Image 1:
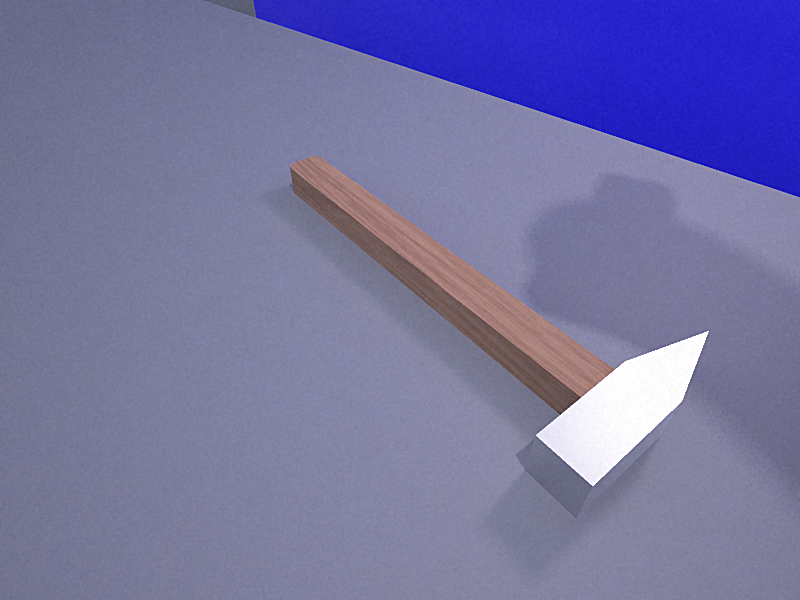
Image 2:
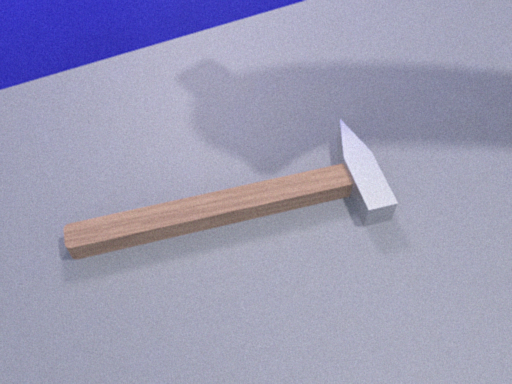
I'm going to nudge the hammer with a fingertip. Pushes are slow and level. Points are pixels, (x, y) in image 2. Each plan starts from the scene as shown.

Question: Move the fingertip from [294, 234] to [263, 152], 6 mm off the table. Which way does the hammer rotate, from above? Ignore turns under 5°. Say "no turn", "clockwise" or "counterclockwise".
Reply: clockwise

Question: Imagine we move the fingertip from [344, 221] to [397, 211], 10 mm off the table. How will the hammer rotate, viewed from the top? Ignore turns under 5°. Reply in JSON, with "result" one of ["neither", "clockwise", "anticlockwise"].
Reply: {"result": "anticlockwise"}

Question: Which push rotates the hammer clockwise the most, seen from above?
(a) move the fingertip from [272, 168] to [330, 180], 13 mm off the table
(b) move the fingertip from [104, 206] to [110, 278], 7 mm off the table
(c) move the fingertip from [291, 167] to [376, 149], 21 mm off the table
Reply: (c)

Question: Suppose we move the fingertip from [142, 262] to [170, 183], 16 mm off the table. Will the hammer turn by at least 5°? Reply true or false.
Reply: true

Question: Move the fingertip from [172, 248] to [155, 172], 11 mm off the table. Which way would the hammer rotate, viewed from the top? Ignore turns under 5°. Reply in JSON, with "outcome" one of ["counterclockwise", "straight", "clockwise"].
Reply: {"outcome": "clockwise"}

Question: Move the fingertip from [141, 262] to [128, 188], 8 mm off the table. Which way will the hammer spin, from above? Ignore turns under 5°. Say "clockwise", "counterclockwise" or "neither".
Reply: clockwise
